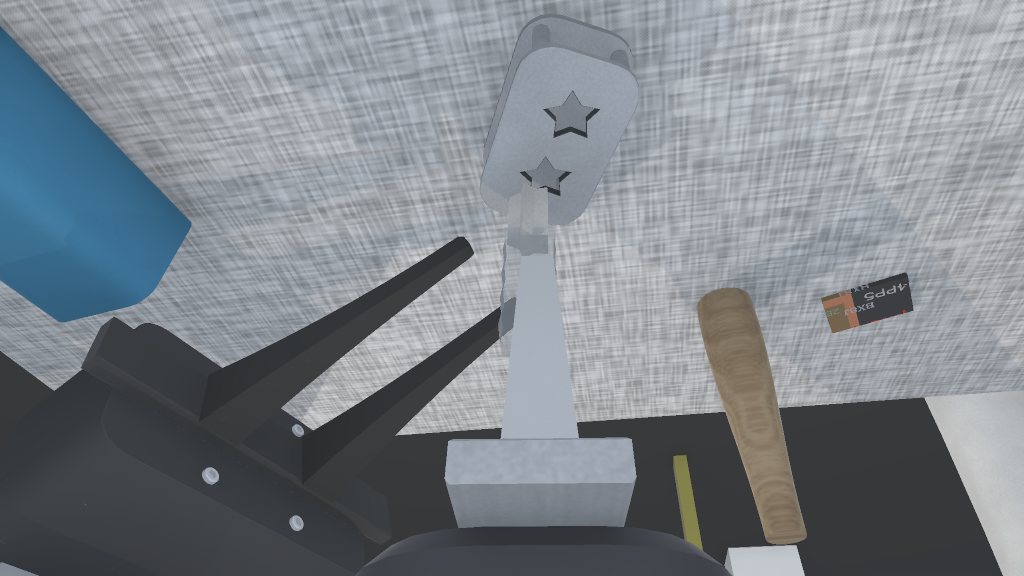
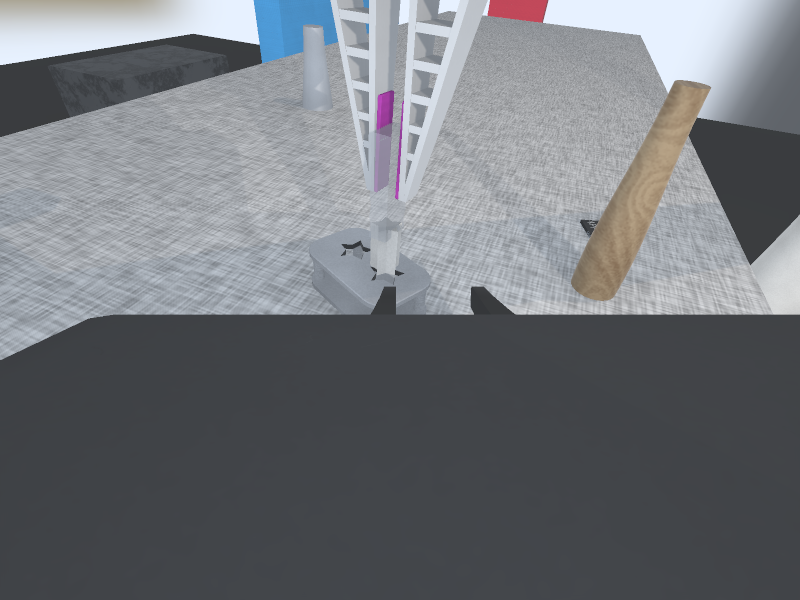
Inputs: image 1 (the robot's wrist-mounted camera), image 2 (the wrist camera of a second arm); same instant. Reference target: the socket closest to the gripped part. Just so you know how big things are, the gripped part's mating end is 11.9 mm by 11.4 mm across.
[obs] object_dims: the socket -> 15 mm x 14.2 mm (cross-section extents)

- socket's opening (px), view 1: (545, 179)
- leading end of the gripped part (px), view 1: (530, 197)
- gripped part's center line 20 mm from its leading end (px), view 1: (529, 243)
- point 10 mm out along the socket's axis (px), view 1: (545, 200)
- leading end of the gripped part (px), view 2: (384, 268)
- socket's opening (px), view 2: (386, 273)
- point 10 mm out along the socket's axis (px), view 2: (387, 254)
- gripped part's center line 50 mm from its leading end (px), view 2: (391, 147)
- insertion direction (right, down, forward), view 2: [-0.07, 0.75, 0.66]
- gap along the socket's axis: 6.3 mm
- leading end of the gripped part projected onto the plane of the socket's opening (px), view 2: (384, 280)
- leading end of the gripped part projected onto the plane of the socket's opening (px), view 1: (530, 183)

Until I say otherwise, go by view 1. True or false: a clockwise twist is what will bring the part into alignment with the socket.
True

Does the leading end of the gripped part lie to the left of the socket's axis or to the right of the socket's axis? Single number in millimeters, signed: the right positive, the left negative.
-4.4

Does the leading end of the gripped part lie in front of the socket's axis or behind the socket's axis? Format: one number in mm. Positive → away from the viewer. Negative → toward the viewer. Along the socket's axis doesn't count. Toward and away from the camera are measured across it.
1.8

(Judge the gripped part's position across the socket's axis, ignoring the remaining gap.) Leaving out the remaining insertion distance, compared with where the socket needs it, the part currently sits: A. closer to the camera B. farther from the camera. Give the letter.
B

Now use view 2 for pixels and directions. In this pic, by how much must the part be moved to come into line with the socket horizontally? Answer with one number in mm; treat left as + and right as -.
-0.7 mm
